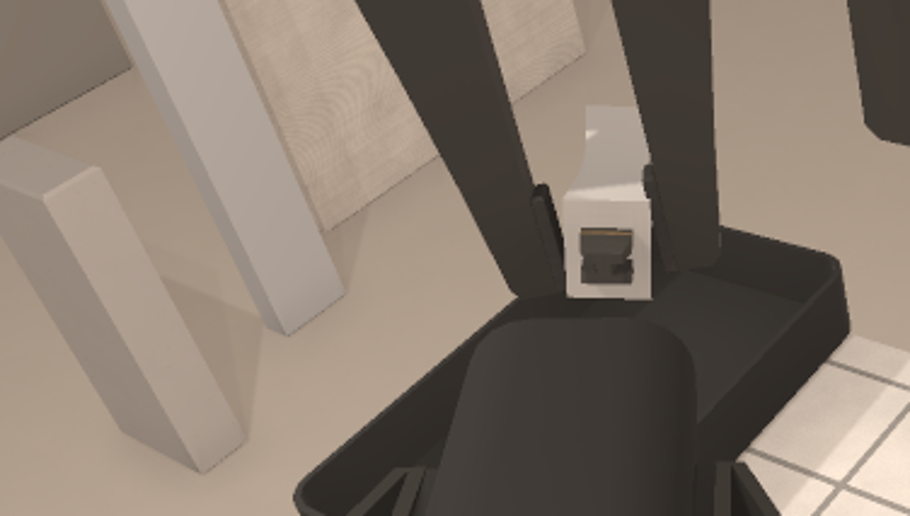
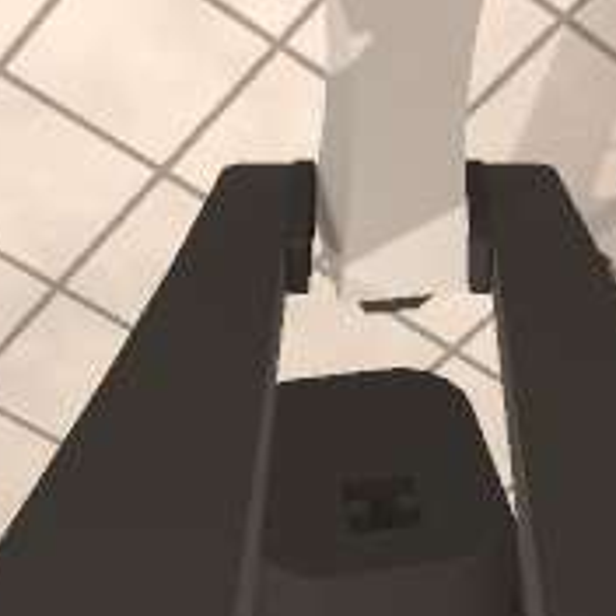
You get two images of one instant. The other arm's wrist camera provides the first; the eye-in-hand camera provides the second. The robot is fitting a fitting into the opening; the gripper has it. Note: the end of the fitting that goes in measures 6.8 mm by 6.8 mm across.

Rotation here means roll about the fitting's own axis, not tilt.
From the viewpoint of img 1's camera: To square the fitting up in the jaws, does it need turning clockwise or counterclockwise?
Counterclockwise
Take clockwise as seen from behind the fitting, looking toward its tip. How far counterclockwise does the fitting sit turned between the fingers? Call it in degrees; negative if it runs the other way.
12
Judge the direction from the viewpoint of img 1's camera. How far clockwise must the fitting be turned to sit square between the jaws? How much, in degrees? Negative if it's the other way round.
-12
